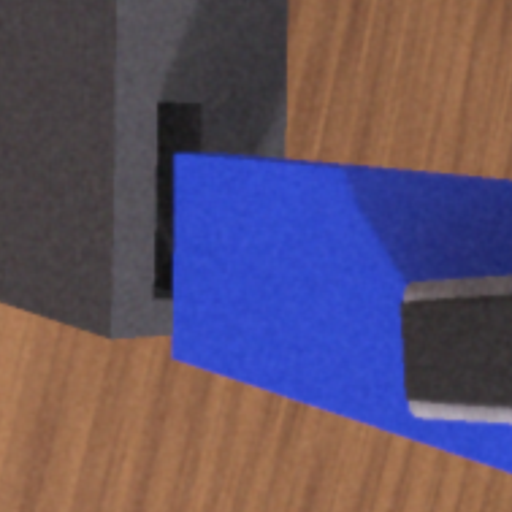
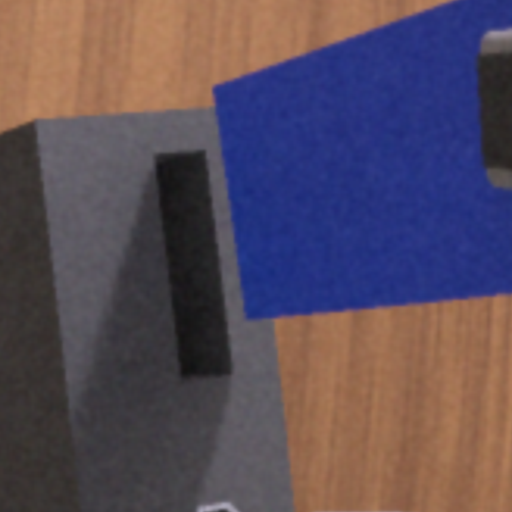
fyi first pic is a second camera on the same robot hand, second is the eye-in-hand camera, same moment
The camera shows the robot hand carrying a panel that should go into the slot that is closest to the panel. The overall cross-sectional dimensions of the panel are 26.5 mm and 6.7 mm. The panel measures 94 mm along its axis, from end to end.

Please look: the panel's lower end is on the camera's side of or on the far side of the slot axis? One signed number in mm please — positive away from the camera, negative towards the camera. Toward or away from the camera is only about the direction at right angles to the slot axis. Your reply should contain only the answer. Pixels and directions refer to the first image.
-2
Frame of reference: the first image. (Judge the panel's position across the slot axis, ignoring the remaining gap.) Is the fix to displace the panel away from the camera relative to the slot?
Yes
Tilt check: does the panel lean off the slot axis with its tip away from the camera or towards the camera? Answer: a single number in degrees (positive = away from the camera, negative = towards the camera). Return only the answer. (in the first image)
0
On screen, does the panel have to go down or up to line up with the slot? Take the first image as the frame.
Up
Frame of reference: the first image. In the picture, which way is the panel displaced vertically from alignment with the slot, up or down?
Down
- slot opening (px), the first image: (178, 201)
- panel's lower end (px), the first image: (195, 255)
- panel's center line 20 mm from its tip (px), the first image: (285, 274)
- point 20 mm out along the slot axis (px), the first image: (262, 213)
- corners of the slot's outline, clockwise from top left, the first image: (157, 101), (201, 102), (197, 297), (153, 300)
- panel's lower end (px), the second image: (253, 200)
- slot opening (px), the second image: (194, 265)
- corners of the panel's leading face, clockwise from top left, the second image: (210, 86), (260, 82), (294, 312), (244, 320)
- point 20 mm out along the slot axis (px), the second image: (285, 250)
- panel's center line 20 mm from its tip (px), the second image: (354, 177)
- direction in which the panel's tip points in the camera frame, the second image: [-0.32, 0.18, 0.93]
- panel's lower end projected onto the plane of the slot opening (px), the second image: (210, 209)
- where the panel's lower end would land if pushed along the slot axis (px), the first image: (156, 247)
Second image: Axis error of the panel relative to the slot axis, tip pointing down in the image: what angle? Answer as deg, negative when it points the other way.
0
